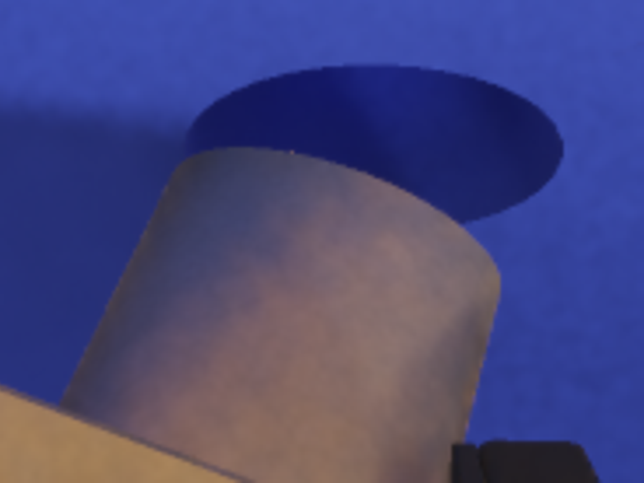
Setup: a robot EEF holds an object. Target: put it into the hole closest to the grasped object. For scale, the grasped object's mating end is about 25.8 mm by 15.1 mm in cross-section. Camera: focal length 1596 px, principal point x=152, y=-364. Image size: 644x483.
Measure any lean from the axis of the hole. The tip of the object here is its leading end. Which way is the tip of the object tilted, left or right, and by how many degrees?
Right, 20 degrees
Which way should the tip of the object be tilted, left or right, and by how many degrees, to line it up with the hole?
Left, 20 degrees
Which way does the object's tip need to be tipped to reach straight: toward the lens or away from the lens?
Toward the lens, by 4°.
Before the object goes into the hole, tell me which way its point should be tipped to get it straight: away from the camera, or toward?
Toward
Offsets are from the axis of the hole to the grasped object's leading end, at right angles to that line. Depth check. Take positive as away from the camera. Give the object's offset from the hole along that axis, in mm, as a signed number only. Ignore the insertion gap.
+2.0
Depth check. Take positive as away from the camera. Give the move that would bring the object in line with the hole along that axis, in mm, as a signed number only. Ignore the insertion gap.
-2.0
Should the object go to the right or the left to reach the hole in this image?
The right
